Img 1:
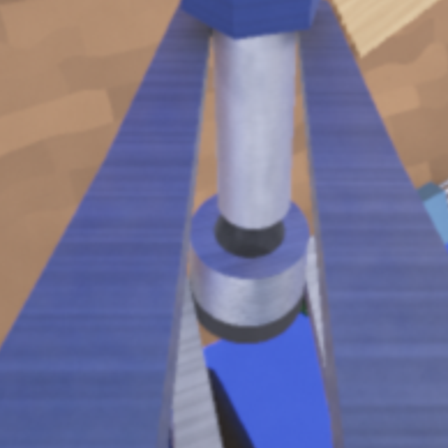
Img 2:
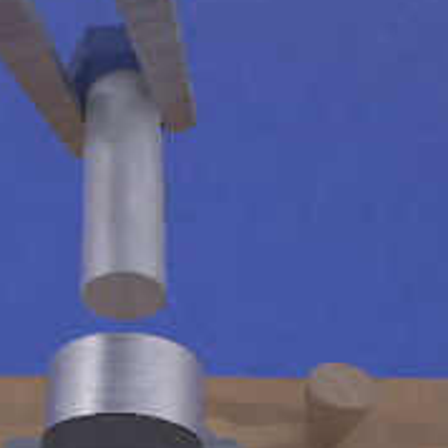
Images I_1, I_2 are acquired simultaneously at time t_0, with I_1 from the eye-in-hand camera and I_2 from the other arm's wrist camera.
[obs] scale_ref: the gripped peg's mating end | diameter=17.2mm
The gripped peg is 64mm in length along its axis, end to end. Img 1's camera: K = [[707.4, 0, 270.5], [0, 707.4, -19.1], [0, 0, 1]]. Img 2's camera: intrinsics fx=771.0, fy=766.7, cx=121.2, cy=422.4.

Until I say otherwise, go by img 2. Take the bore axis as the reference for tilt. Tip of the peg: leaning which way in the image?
Right
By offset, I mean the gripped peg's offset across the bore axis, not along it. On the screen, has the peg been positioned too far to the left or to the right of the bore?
It has been positioned too far to the left.
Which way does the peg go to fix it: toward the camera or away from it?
Away from the camera, 4.9 mm.
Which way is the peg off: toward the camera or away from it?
Toward the camera, 4.9 mm.
